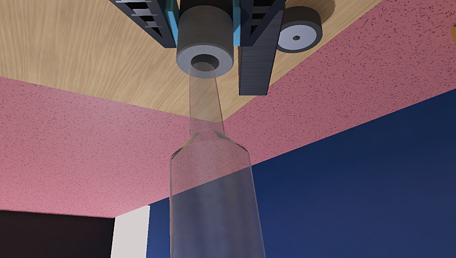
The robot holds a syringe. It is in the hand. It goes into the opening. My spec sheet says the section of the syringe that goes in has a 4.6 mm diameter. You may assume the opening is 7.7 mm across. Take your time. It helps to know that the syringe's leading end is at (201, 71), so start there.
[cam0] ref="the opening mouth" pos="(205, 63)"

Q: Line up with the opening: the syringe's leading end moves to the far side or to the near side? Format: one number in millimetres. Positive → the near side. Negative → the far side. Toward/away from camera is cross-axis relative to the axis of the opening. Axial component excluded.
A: -32.7
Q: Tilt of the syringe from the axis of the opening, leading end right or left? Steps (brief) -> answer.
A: Leading end at (201, 71)
20 mm back along its center line: (213, 201)
If it were straight, that would be at (197, 208)
The difference has a component of 15.3 px right
At about 8.55 px/mm, that's 15.3 / 8.55 = 1.8 mm
Its tail end leans asin(1.8 / 20) = 5° that way, so its leading end points left
Answer: Left
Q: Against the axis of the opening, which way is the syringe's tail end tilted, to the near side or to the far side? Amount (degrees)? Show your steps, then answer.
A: If it were straight, the syringe would be seen about 55° from end-on
It's seen about 47° from end-on
Its tail end leans 55 - 47 = 8° to the near side, so its leading end points to the far side
Answer: 8° to the near side
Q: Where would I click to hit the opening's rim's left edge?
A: (190, 62)
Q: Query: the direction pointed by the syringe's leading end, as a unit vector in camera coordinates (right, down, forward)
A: [-0.11, -0.84, 0.53]
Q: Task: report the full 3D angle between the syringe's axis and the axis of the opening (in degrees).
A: 9
